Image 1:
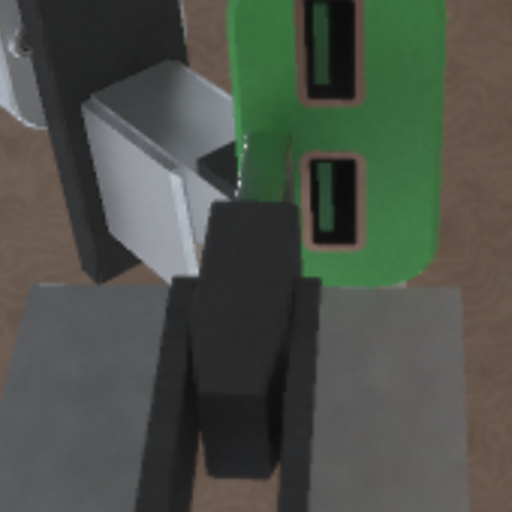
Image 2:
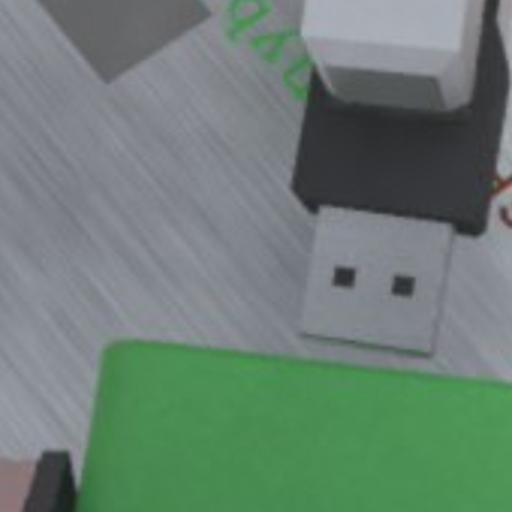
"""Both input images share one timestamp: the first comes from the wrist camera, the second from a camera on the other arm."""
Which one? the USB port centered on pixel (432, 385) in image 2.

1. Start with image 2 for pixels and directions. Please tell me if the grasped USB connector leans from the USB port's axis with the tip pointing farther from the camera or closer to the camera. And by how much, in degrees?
2° farther

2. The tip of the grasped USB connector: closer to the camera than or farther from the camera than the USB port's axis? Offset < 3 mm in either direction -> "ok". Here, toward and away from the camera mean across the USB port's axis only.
Closer

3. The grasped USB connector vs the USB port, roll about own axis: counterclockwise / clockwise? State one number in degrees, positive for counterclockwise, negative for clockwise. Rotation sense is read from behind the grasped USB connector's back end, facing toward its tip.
0
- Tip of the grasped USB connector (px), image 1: (271, 174)
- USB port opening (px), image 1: (333, 202)
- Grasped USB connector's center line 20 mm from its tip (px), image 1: (251, 323)
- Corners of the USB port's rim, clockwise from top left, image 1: (309, 157), (356, 158), (357, 245), (312, 244)
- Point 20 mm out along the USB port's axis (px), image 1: (326, 344)
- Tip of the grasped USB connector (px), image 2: (366, 348)
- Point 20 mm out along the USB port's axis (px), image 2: (460, 176)
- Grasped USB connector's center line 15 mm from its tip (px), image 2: (394, 184)
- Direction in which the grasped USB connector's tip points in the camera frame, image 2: [-0.16, 0.98, -0.12]
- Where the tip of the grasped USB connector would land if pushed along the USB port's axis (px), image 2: (363, 369)
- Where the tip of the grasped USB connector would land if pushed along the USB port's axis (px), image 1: (273, 162)

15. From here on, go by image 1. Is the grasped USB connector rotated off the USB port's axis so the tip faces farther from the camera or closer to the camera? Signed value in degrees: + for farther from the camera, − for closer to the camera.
-2

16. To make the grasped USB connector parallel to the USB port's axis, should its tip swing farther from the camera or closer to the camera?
Farther
